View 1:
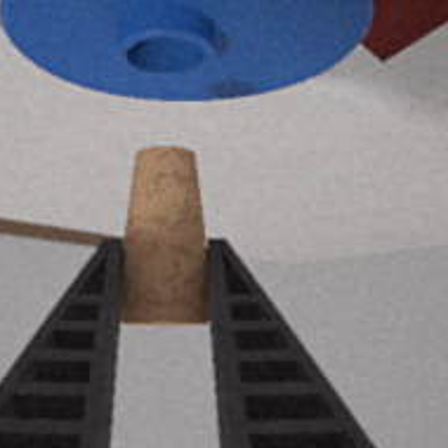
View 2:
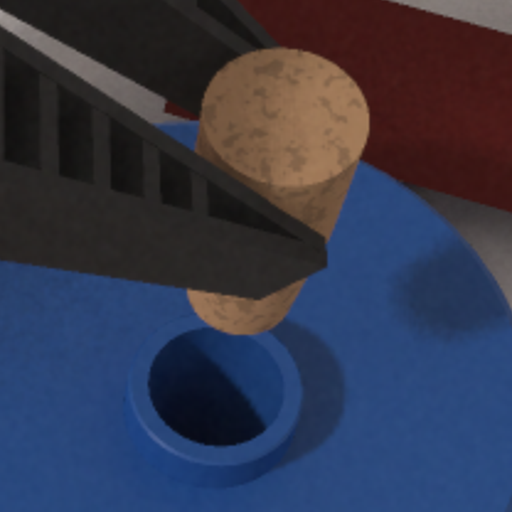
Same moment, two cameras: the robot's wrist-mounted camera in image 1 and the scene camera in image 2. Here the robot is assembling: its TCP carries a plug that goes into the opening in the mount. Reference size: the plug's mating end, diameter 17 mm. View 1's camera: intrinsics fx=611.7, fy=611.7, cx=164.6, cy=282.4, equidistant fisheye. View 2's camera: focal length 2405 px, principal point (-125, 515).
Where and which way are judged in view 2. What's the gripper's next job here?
It's lined up and straight, so guide it straight in.

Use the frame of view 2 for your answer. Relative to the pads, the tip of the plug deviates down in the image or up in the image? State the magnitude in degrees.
0°
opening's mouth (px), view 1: (165, 56)
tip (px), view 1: (165, 155)
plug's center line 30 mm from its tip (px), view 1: (165, 296)
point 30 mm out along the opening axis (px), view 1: (164, 183)
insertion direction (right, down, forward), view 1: [0.00, -0.99, 0.11]
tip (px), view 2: (240, 289)
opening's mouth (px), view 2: (216, 386)
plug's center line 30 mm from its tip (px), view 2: (277, 146)
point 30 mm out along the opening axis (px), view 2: (248, 263)
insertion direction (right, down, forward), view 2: [0.00, 0.44, 0.90]
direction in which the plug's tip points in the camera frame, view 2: [0.00, 0.44, 0.90]
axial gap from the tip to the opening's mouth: 24 mm
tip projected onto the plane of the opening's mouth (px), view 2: (214, 385)
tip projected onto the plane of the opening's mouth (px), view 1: (165, 56)
